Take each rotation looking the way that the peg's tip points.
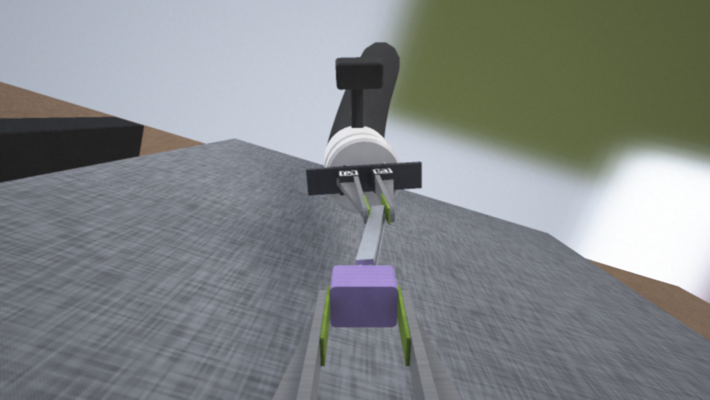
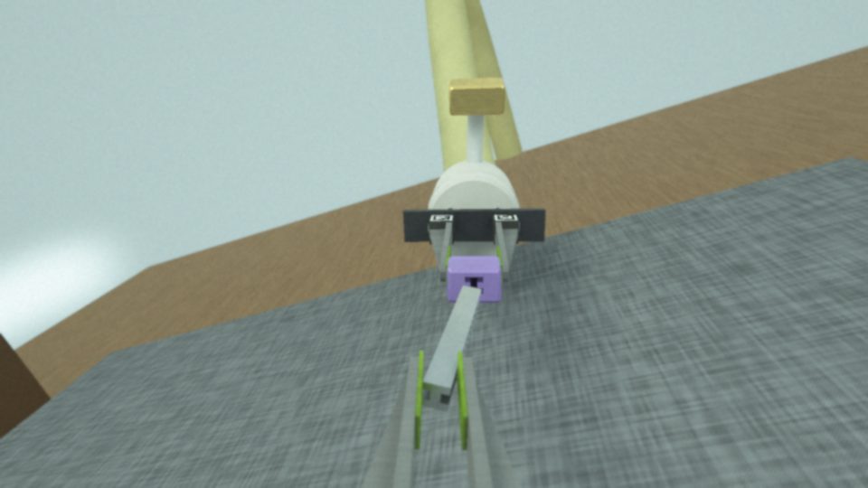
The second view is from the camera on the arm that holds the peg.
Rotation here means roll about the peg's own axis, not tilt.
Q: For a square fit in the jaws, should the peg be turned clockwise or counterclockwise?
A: counterclockwise
